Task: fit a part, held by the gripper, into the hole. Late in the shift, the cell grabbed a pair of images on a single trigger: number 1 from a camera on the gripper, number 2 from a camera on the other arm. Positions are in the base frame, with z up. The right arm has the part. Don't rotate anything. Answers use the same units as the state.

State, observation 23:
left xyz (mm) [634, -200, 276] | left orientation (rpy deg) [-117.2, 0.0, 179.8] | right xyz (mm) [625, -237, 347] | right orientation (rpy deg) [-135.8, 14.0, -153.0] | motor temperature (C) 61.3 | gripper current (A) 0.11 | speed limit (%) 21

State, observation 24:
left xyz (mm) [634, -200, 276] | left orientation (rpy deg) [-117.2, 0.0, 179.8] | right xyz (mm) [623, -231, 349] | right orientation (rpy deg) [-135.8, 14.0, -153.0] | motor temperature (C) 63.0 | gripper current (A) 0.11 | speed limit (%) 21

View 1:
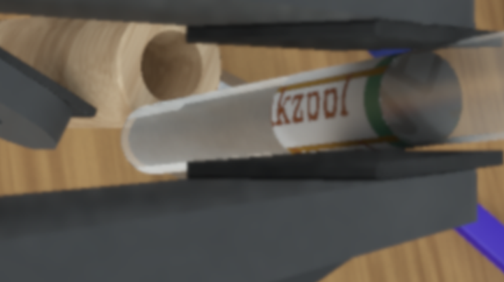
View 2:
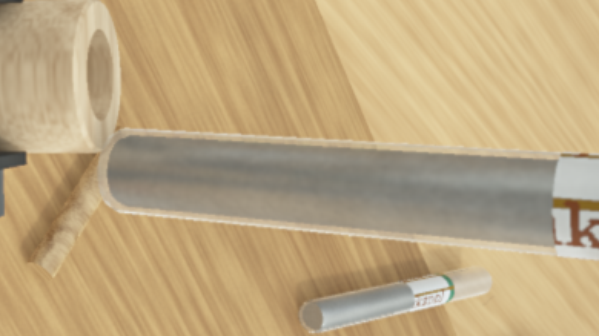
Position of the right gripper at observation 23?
[625, -237, 347]

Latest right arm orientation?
[-135.8, 14.0, -153.0]
